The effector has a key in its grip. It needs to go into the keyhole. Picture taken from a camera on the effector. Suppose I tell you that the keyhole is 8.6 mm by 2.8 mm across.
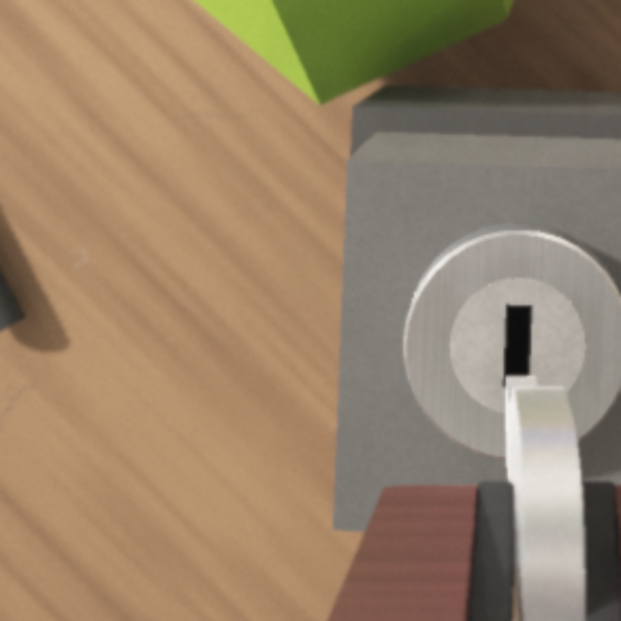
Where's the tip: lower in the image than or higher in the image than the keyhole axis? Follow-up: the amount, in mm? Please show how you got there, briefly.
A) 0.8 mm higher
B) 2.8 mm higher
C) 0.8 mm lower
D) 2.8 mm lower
Tip at [520, 407], keyhole at [517, 345]
Gap along the axis ≈ 18.1 mm
Pushed straight in, it lands at [517, 353]
Its miss has a component of 7.5 px toward the bottom of the picture
Scale that way ≈ 9.57 px/mm
Offset = 7.5 / 9.57 = 0.8 mm
Final answer: C
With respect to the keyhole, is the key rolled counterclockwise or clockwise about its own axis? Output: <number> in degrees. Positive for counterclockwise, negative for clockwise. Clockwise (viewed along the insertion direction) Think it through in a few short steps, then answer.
Across its tip, its midline runs from [506, 407] to [533, 406]
Matched to the keyhole, that would run from [506, 407] to [533, 407]
So it's rolled about 2° counterclockwise
Final answer: 2
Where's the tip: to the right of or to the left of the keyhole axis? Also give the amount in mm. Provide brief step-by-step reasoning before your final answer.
Tip at [520, 407], keyhole at [517, 345]
Gap along the axis ≈ 18.1 mm
Pushed straight in, it lands at [517, 353]
Its miss has a component of 0.1 px left
Scale that way ≈ 9.48 px/mm
Offset = 0.1 / 9.48 = 0.0 mm
Final answer: 0.0 mm
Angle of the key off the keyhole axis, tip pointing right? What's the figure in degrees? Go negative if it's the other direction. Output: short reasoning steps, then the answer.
Tip at [520, 407]
30 mm back along its center line: [541, 550]
If it were straight, that would be at [526, 545]
The difference has a component of 15.4 px right
At about 14.74 px/mm, that's 15.4 / 14.74 = 1.0 mm
Its tail end leans asin(1.0 / 30) = 2° that way, so its tip points left
Final answer: -2
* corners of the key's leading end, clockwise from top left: [506, 393], [533, 393], [533, 420], [506, 421]
